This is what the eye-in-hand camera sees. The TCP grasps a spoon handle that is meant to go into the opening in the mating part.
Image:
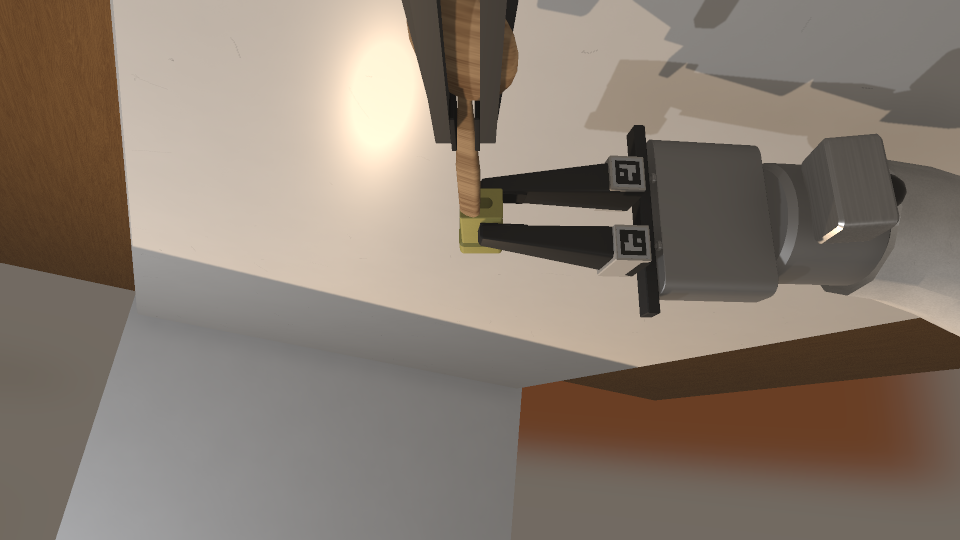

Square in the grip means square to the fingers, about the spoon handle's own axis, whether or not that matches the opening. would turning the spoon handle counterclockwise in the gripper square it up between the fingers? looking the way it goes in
yes
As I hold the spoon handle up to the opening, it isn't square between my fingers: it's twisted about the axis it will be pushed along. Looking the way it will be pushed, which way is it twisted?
Clockwise
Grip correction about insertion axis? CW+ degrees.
-18.6°
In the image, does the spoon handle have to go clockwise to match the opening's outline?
No.
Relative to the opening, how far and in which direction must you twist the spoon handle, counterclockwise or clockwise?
Twist it 18.6° counterclockwise.
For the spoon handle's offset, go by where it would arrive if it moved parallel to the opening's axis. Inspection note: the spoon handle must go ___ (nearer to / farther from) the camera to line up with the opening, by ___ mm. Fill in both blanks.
Farther from, 12.2 mm
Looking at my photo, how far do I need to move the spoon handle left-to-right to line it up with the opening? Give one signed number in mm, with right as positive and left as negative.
+5.0 mm
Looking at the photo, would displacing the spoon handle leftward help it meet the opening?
No
